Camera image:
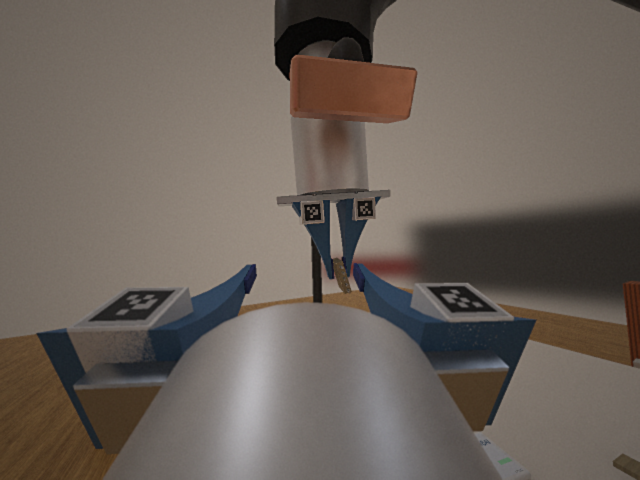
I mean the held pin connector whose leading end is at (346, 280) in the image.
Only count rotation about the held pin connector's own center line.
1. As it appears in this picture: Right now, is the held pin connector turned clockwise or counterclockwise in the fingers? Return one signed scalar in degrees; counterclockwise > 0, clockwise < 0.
+12.7
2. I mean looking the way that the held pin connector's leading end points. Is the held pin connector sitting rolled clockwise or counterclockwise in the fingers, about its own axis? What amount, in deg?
12.7° clockwise
